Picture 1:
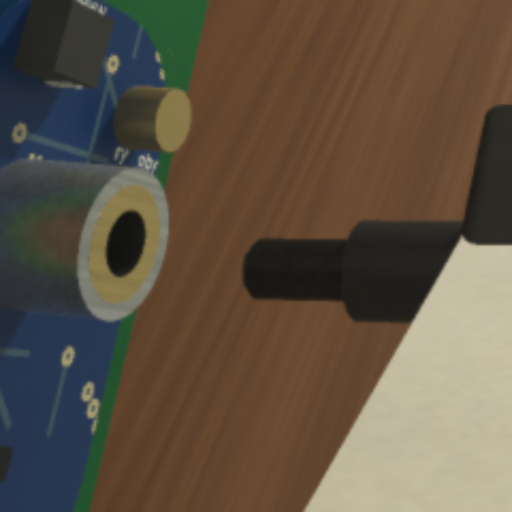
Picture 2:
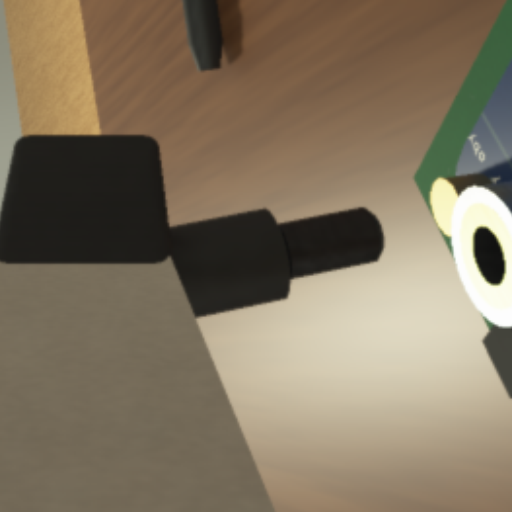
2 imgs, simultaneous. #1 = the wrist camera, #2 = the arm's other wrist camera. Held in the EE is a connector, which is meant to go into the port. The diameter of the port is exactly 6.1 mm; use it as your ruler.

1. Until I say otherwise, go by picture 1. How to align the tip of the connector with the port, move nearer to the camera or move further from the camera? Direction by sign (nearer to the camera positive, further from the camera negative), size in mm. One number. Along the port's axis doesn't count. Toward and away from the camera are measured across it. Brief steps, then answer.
Picture 1: tip at (251, 268), port at (125, 243)
Picture 2: tip at (376, 232), port at (488, 255)
Let g be the gap along the axis, d the offset away from picture 1's camera, and s the offset downward in picture 1
s ≈ 1.1 mm
In picture 1 it looks 11.5 mm out along the axis: 0.83 g + 0.55 d = 11.5
In picture 2 it looks -4.0 mm across the axis (down is positive): -0.87 d - 0.49 s = -4.0
Solving: g = 11.2 mm, d = 4.0 mm
Answer: 4.0

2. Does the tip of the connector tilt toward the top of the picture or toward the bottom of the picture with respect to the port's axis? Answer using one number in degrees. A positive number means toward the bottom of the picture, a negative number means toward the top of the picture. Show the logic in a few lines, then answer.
Tip at (251, 268)
10 mm back along its center line: (351, 270)
If it were straight, that would be at (349, 279)
The difference has a component of 8.9 px toward the top of the picture
At about 11.51 px/mm, that's 8.9 / 11.51 = 0.8 mm
Its tail end leans asin(0.8 / 10) = 5° that way, so its tip points toward the bottom of the picture
Answer: 5

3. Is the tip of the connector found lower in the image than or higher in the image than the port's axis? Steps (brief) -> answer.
Tip at (251, 268), port at (125, 243)
Gap along the axis ≈ 11.2 mm
Pushed straight in, it lands at (147, 257)
Its miss has a component of 11.9 px toward the bottom of the picture
Scale that way ≈ 11.18 px/mm
Offset = 11.9 / 11.18 = 1.1 mm
Answer: lower

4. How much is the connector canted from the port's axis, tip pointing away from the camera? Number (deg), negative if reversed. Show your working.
Tip at (251, 268)
10 mm back along its center line: (351, 270)
If it were straight, that would be at (349, 279)
The difference has a component of 0.4 px further from the camera
At about 4.53 px/mm, that's 0.4 / 4.53 = 0.1 mm
Its tail end leans asin(0.1 / 10) = 1° that way, so its tip points nearer to the camera
Answer: -1
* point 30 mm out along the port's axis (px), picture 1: (425, 274)
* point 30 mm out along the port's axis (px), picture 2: (211, 304)
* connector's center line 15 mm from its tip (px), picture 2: (235, 261)
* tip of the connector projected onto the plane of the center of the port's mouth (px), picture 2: (473, 216)
